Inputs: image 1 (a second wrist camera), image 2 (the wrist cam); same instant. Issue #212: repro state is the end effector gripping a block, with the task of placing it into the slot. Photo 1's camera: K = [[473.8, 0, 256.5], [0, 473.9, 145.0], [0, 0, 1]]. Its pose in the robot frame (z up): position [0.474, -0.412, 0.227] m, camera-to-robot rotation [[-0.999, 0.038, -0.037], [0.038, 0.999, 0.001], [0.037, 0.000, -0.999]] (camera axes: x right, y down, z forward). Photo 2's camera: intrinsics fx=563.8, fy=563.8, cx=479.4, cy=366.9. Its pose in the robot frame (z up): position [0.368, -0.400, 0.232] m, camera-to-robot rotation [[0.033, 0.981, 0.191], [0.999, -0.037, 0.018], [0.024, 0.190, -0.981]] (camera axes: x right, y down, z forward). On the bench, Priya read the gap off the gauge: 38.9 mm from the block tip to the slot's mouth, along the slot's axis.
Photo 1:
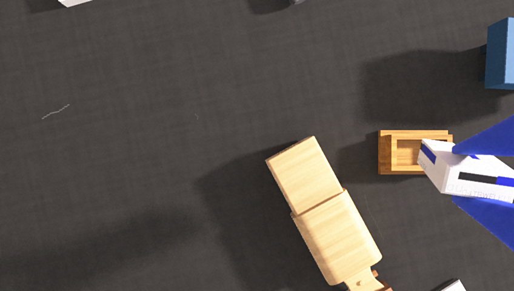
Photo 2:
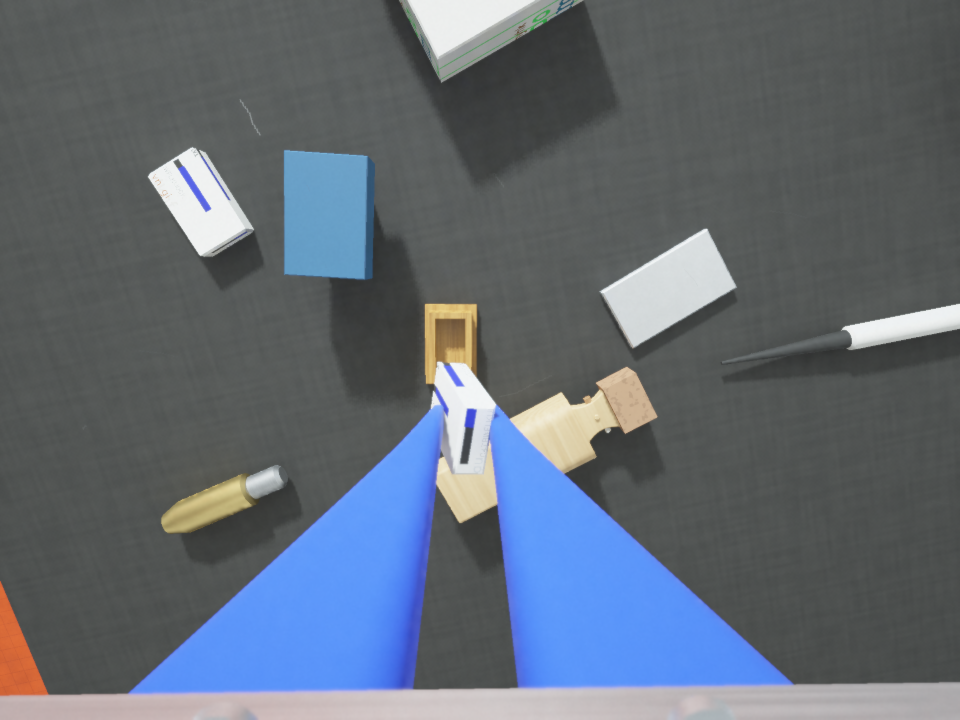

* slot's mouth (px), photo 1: [422, 152]
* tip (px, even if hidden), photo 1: [447, 154]
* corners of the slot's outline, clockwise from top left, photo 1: [396, 139], [447, 139], [447, 165], [396, 165]
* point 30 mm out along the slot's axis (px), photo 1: [455, 153]
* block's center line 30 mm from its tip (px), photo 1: [478, 183]
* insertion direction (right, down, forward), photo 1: [-0.04, 0.00, 1.00]
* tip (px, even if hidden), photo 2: [446, 392]
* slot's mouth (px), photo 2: [450, 348]
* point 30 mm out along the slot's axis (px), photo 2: [447, 364]
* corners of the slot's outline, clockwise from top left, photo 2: [434, 318], [465, 318], [465, 377], [435, 377]
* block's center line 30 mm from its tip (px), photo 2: [472, 438]
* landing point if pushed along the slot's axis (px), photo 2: [450, 367]
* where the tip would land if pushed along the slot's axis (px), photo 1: [406, 152]
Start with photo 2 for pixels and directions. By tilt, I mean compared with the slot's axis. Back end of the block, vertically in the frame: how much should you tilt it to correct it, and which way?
9°, up
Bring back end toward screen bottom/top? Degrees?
Toward screen top, 9°
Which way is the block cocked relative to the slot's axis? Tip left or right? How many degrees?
left, 14°
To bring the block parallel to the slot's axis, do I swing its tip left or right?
right
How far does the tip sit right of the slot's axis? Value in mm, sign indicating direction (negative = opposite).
-0.1
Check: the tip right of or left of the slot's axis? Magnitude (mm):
left, 0.1 mm
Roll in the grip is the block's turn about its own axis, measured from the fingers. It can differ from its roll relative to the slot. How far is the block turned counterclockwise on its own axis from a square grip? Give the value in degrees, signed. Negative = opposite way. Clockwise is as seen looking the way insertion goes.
-9
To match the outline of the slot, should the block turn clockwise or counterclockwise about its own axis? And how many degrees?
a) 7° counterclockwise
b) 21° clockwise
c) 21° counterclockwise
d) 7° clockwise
a
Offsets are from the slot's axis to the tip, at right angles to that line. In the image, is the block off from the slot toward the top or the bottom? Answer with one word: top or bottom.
bottom
